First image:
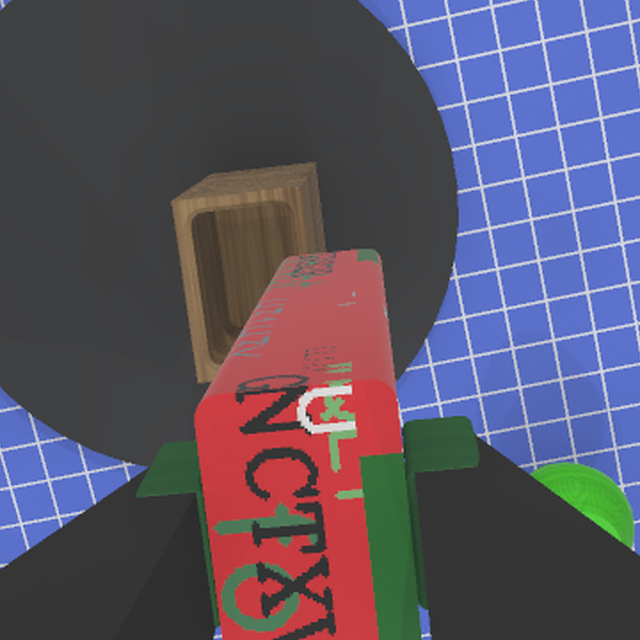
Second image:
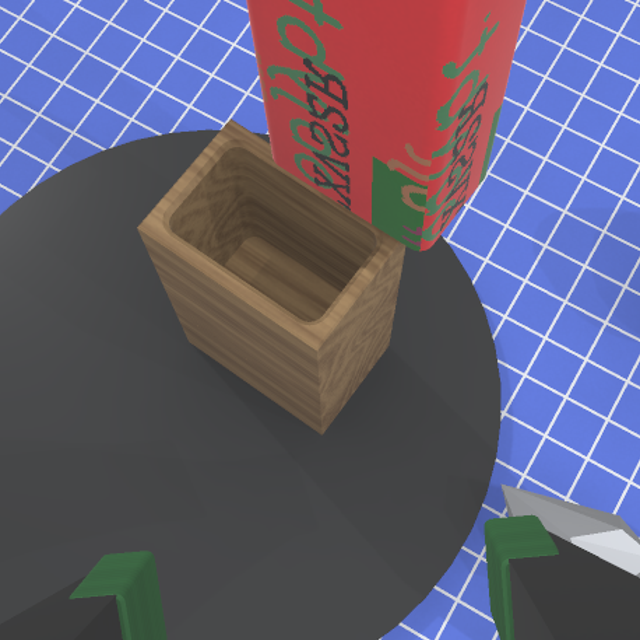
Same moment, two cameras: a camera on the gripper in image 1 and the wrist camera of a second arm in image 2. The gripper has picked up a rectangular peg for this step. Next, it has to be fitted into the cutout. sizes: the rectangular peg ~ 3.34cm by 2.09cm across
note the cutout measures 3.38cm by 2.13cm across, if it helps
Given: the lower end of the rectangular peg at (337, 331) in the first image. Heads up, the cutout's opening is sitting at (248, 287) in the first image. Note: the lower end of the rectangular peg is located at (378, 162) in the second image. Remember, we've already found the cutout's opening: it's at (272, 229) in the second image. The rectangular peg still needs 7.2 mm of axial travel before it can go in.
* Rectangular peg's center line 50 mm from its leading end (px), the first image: (330, 389)
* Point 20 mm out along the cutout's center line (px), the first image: (237, 307)
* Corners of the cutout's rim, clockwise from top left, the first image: (188, 214), (287, 203), (307, 358), (210, 368)
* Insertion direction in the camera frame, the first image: [0.04, -0.20, 0.98]
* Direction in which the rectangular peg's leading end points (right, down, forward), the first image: [0.03, -0.15, 0.99]
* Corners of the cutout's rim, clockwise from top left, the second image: (233, 138), (383, 235), (313, 326), (161, 223)
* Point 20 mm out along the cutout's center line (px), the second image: (263, 168)
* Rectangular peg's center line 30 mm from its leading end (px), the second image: (381, 39)
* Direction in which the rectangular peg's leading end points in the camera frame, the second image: [0.03, 0.30, 0.95]
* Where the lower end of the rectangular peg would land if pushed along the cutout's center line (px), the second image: (376, 184)
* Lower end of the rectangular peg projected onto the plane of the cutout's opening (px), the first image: (338, 323)
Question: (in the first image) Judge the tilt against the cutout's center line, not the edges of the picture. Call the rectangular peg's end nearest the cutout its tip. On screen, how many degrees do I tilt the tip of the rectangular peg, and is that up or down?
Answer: 3°, up
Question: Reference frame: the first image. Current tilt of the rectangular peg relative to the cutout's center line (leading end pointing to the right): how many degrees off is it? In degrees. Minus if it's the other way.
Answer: 0
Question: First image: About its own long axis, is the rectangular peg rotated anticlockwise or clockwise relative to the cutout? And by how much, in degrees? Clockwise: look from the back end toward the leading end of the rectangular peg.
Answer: 0°
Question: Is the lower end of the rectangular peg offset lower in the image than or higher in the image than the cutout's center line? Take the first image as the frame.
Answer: Lower
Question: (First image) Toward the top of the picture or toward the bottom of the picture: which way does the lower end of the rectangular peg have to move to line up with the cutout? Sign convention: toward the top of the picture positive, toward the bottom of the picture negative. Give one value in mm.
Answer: +7.9
